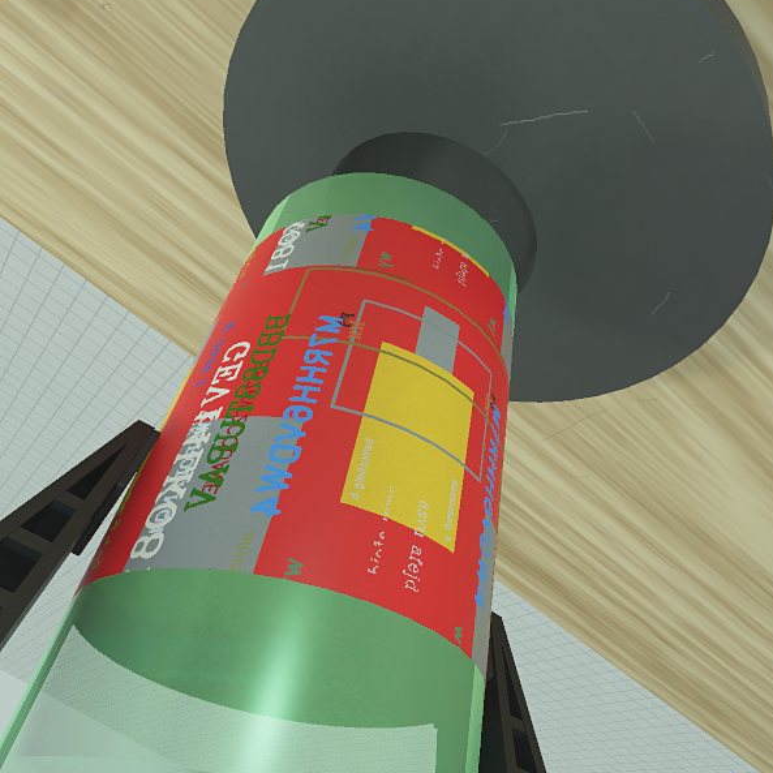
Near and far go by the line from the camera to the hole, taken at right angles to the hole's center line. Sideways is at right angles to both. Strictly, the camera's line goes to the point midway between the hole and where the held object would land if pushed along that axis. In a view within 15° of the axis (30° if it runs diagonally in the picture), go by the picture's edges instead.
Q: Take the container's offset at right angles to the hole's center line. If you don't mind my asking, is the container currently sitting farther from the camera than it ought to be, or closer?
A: closer
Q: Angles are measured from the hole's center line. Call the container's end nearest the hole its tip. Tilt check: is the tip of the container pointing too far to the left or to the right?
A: left
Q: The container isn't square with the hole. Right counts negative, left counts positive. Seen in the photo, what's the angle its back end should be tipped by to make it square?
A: 10°
